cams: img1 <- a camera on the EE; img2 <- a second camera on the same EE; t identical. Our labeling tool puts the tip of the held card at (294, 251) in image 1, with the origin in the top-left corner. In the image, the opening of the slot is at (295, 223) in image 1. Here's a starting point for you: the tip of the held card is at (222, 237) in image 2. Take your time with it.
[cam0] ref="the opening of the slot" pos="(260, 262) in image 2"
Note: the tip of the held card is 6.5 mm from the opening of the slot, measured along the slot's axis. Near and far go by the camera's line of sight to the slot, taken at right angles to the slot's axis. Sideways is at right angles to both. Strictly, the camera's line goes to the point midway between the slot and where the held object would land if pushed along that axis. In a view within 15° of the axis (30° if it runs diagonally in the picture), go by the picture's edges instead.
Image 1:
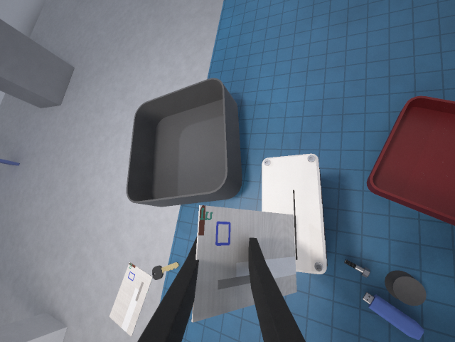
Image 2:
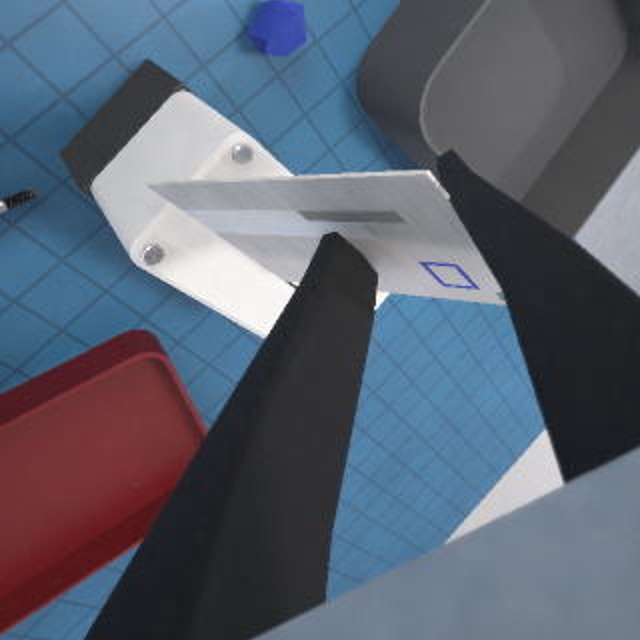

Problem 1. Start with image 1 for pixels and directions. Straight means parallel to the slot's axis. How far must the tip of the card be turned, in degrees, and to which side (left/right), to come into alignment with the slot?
26 degrees, left

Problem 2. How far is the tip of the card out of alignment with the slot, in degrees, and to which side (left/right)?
26 degrees, right

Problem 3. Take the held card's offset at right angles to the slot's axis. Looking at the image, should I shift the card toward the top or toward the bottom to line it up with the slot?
Shift it toward the top of the image.

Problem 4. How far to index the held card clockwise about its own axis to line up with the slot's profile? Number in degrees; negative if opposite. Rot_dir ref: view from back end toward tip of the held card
0

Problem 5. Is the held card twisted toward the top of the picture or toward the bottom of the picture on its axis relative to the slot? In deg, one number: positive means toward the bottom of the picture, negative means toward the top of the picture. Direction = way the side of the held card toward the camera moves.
0
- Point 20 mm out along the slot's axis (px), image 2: (288, 292)
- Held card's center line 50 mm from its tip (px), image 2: (355, 243)
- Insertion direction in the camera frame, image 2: [-0.58, -0.41, 0.70]
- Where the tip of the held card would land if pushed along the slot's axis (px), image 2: (214, 227)
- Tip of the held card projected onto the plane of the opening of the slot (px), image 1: (295, 250)

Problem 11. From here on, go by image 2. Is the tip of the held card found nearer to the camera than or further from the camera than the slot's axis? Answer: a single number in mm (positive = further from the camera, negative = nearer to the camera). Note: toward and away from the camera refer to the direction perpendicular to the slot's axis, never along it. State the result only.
-20.4

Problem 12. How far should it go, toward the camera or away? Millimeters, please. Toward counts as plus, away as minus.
-20.4 mm

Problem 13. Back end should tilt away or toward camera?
away

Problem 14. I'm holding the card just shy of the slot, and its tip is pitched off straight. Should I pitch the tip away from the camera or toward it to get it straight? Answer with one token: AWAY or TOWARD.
TOWARD
